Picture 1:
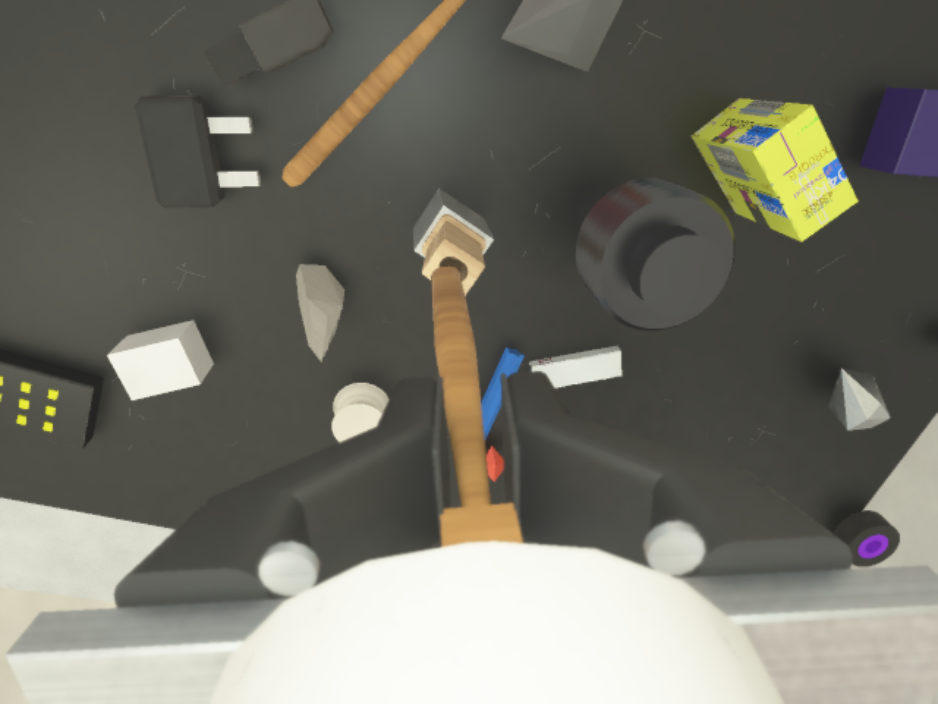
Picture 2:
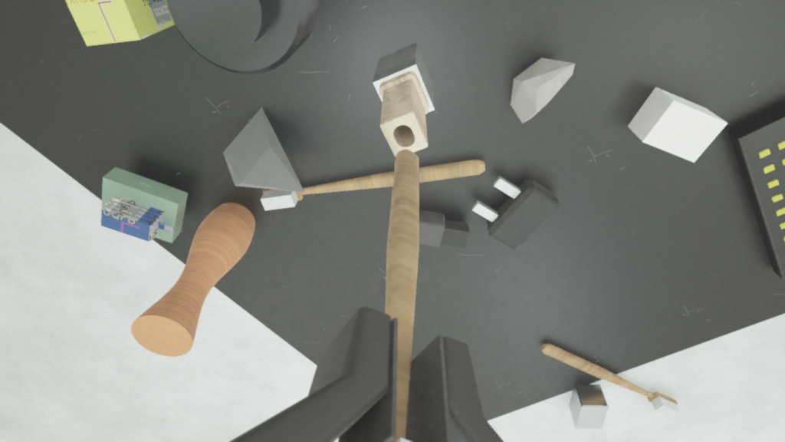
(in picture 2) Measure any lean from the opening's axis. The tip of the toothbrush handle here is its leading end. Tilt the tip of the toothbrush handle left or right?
Left
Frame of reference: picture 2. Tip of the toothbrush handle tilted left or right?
Right
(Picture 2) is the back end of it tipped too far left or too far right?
left
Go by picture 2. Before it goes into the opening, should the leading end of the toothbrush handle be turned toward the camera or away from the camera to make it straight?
toward
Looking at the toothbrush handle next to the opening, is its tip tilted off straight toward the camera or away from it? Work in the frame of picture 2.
Its tip is tilted off away from the camera.
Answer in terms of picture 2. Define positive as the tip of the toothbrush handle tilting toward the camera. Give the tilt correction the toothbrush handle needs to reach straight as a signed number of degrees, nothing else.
4
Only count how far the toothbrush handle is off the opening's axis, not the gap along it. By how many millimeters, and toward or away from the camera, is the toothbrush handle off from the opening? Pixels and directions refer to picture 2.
2.6 mm away from the camera.
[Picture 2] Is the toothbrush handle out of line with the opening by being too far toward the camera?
No
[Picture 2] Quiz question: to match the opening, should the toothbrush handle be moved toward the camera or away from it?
Toward it
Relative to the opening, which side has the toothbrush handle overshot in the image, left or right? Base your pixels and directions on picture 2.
Right
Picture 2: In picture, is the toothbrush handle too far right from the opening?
Yes
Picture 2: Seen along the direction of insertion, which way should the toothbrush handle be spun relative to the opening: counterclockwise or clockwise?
It should be spun clockwise.
